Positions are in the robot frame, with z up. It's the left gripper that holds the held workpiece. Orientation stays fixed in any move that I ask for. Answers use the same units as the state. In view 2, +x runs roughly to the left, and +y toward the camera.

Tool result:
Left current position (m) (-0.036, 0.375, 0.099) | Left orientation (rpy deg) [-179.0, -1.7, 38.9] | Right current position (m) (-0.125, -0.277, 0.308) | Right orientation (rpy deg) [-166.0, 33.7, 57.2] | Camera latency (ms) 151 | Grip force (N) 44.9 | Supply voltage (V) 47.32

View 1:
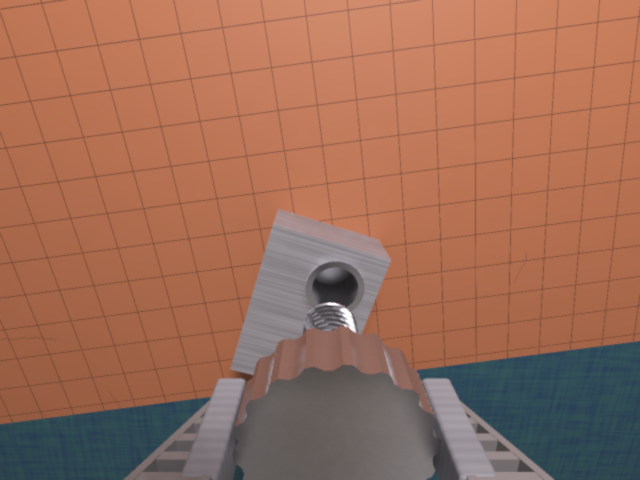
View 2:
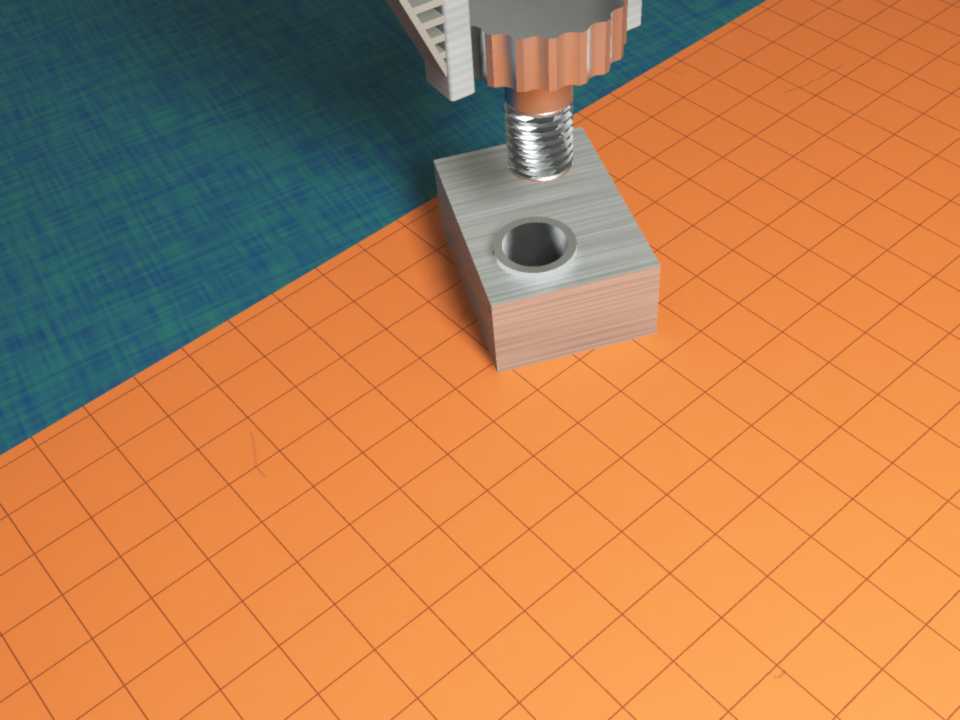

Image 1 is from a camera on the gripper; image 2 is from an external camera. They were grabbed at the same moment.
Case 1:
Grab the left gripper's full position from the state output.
(-0.036, 0.375, 0.099)

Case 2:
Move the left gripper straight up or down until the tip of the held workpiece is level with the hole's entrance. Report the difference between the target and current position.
(0.000, 0.000, -0.029)
